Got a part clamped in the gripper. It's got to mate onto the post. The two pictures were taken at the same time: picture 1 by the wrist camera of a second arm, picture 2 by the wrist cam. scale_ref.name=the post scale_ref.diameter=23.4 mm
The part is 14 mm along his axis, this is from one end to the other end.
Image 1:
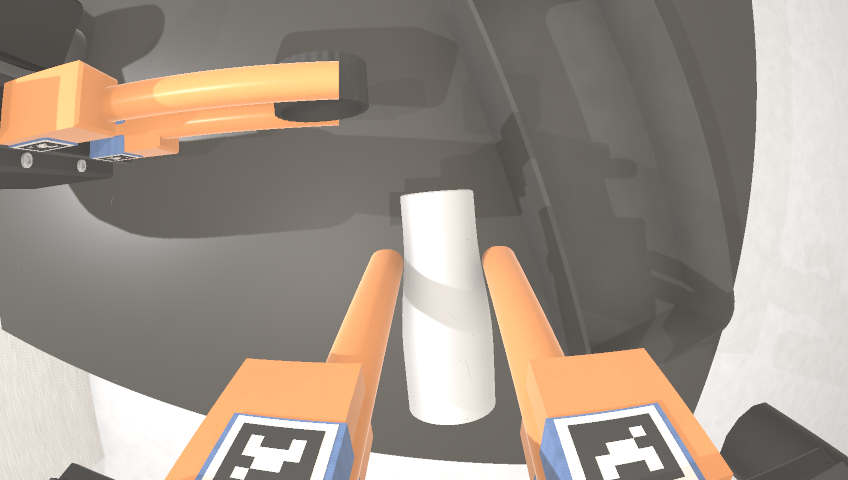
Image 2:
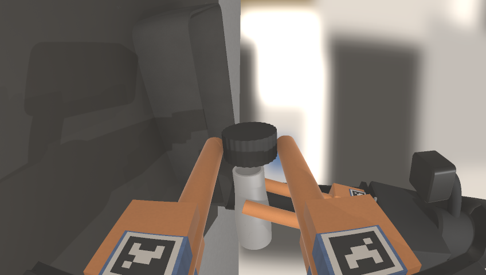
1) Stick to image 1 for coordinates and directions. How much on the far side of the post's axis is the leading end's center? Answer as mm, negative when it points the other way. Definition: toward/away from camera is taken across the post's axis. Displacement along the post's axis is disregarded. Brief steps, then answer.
Image 1: leading end at (321, 111), post at (436, 193)
Image 2: leading end at (250, 154), post at (248, 168)
Let g be the gap along the axis, d the offset away from image 1's camera, and s the offset to the right in image 1
s ≈ -33.9 mm
In image 1 it looks 28.3 mm out along the axis: 1.0 g - 0.05 d - 0.01 s = 28.3
In image 2 it looks 2.2 mm across the axis (right is positive): -0.99 d + 0.15 s = 2.2
Solving: g = 27.6 mm, d = -7.4 mm
So: -7.4
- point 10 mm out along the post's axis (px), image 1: (433, 162)
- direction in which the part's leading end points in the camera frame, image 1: [0.08, 0.99, 0.08]
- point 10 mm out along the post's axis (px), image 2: (246, 156)
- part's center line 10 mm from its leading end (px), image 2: (249, 137)
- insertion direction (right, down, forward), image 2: [0.10, 0.93, 0.35]
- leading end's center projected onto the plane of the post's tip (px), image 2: (254, 195)
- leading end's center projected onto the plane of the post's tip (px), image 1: (327, 200)
